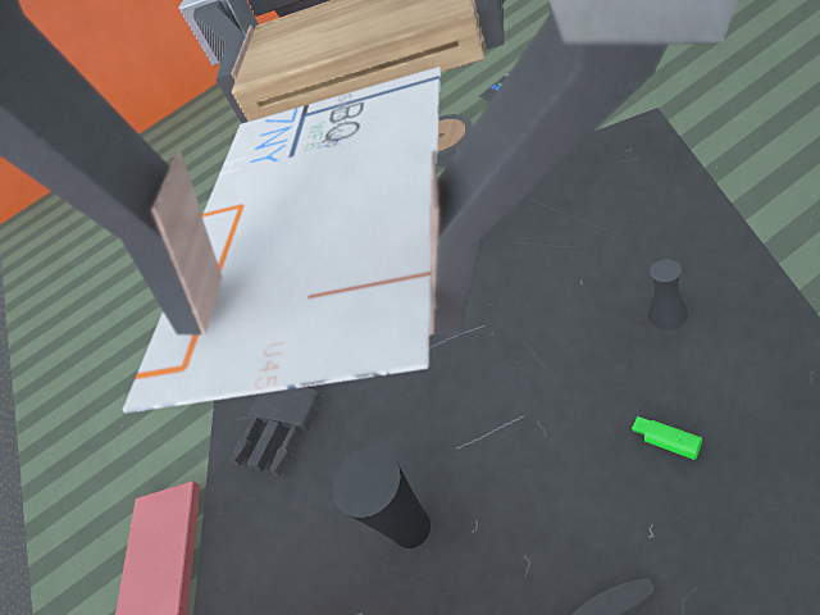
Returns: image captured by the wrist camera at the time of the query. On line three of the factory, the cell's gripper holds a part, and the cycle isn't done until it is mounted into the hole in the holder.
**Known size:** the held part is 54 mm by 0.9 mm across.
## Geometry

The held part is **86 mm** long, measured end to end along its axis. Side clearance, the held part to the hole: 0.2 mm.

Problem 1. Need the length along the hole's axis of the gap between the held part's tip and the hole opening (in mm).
8.0 mm
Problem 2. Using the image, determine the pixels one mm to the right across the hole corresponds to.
4.0
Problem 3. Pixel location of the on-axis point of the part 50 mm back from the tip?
[302, 235]
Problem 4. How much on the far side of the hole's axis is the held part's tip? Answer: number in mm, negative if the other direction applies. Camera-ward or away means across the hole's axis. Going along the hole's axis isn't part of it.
2.4
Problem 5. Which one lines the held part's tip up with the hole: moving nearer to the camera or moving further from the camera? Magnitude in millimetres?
nearer, 2.4 mm
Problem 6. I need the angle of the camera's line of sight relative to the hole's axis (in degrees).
28°
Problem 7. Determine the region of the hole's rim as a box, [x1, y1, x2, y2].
[261, 43, 454, 106]
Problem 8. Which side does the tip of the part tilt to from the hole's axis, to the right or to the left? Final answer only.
right
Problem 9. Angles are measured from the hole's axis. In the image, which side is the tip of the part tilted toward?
Right
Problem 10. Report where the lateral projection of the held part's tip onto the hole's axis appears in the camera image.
[352, 92]
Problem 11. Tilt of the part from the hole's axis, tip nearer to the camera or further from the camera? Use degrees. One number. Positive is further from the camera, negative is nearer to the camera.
-1
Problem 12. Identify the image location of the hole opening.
[354, 76]
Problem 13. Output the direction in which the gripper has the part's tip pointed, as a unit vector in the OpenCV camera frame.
[0.06, -0.75, 0.65]
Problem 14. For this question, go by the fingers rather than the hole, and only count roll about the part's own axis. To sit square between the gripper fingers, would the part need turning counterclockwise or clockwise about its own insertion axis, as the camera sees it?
Clockwise
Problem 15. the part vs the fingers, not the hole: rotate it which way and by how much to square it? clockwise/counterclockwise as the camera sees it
clockwise, 18°
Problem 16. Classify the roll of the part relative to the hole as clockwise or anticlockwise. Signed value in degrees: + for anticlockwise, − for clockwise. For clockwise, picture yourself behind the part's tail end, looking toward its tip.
1
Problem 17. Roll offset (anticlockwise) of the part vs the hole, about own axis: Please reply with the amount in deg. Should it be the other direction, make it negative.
1
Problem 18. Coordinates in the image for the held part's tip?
[335, 98]
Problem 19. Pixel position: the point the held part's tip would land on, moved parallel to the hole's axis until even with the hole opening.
[338, 81]
